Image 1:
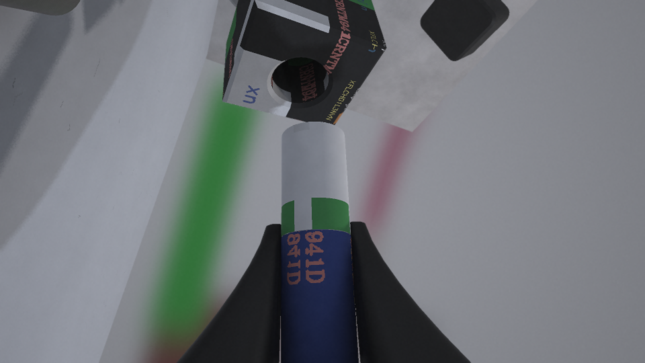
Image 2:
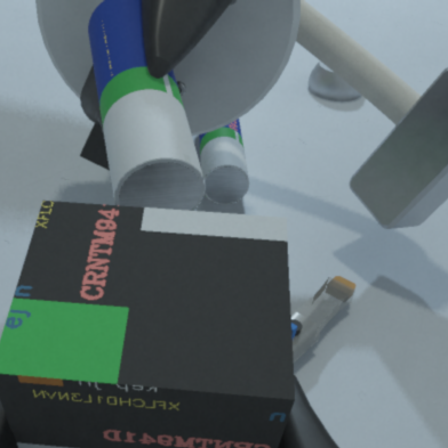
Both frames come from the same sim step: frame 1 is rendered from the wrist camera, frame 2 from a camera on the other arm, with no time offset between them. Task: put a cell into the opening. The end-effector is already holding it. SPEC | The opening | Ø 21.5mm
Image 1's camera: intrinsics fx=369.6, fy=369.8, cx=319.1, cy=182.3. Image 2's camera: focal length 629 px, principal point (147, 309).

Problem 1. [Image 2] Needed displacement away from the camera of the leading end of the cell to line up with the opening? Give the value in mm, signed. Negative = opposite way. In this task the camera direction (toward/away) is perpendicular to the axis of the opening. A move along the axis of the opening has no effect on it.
3

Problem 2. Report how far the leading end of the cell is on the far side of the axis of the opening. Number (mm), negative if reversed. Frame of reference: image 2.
-3

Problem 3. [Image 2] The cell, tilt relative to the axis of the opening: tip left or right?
Right

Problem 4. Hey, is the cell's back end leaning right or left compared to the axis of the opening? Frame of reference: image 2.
Left

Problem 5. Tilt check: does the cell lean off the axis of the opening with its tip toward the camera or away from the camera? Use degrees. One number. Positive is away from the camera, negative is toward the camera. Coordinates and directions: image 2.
1
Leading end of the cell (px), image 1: (313, 136)
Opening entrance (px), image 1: (300, 84)
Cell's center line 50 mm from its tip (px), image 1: (317, 291)
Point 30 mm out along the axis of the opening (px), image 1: (306, 146)
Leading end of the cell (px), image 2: (160, 195)
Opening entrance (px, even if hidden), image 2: (149, 285)
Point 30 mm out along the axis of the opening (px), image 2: (161, 189)
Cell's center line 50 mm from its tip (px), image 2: (132, 68)
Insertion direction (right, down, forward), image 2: [-0.10, 0.78, -0.62]
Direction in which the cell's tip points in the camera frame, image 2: [0.14, 0.80, -0.58]
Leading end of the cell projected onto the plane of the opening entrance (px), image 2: (149, 276)
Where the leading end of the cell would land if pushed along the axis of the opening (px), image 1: (307, 86)

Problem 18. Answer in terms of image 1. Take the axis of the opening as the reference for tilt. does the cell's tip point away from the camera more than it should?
no

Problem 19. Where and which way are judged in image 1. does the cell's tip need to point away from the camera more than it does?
yes

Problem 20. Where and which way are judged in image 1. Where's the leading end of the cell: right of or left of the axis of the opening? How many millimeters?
Right, 2 mm
